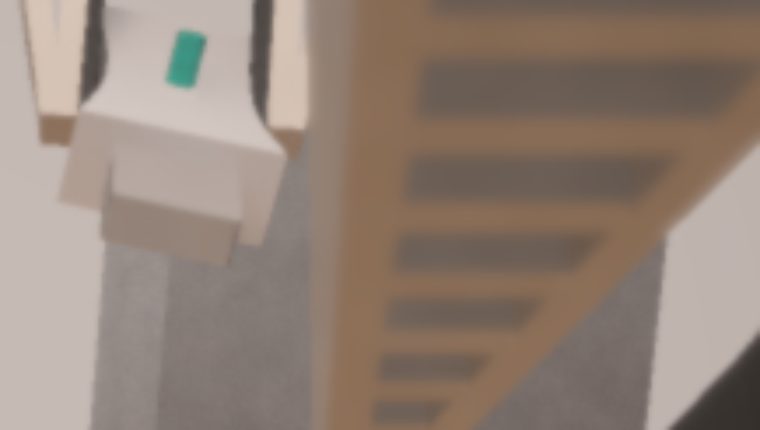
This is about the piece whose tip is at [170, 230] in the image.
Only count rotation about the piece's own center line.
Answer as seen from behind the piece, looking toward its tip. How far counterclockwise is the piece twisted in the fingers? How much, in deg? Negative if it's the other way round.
9.2
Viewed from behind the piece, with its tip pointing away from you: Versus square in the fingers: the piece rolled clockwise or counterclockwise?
Counterclockwise
